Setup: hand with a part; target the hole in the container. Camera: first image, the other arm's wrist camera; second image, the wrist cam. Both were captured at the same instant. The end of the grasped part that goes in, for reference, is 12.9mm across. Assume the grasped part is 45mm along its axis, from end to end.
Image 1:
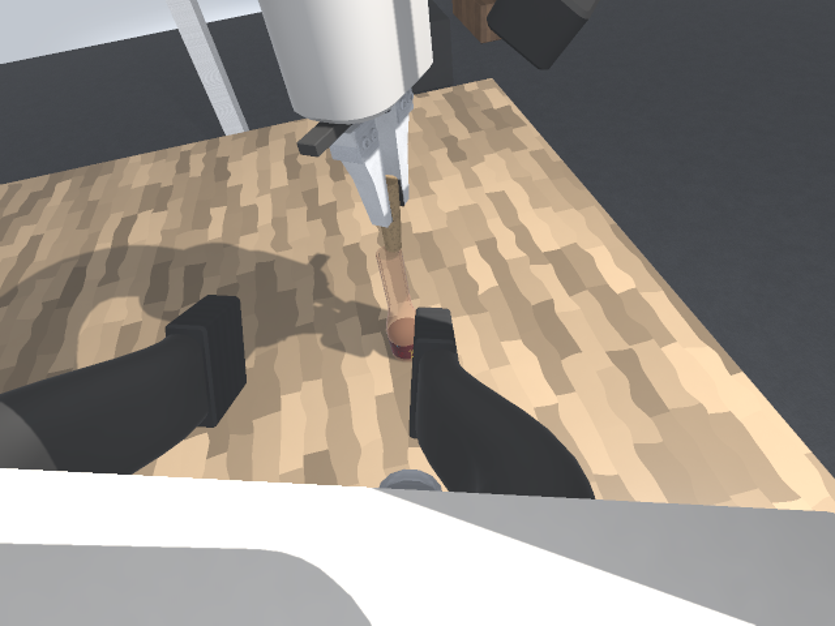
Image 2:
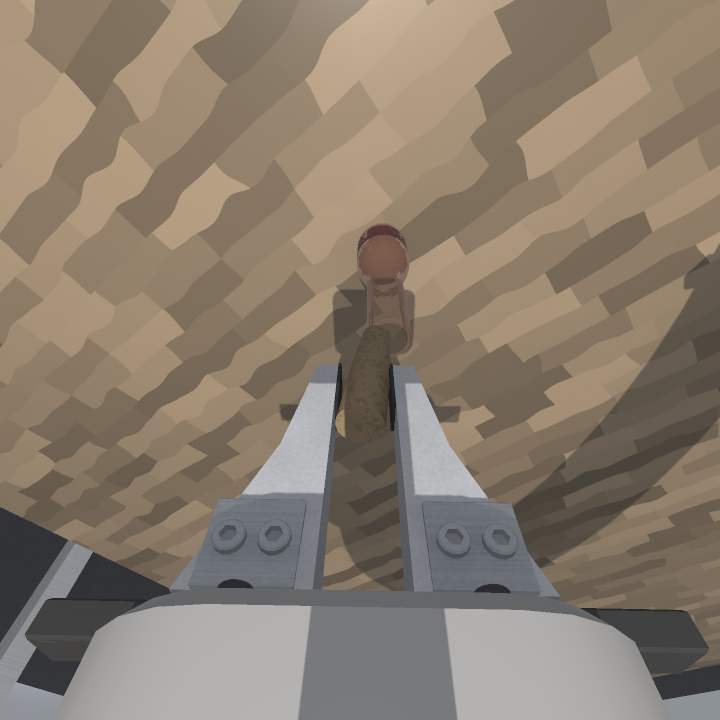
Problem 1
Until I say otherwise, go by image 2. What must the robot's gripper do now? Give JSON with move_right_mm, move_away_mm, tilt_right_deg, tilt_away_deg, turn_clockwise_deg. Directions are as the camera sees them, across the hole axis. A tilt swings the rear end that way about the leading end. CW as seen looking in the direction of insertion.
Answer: {"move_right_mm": 4.6, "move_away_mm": 1.5, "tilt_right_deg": 6, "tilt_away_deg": 1, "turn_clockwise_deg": 0}
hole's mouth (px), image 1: (388, 252)
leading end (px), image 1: (393, 247)
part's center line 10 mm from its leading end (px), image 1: (392, 234)
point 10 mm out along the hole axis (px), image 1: (386, 240)
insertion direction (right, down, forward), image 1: [0.11, 0.65, 0.75]
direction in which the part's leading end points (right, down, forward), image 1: [0.06, 0.73, 0.68]
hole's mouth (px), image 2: (389, 339)
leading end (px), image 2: (376, 337)
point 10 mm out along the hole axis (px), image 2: (390, 354)
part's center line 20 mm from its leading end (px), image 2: (370, 369)
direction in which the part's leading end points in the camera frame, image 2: [0.13, -0.56, 0.82]
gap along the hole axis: 1 mm
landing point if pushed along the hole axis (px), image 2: (376, 336)
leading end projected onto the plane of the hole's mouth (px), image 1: (393, 248)
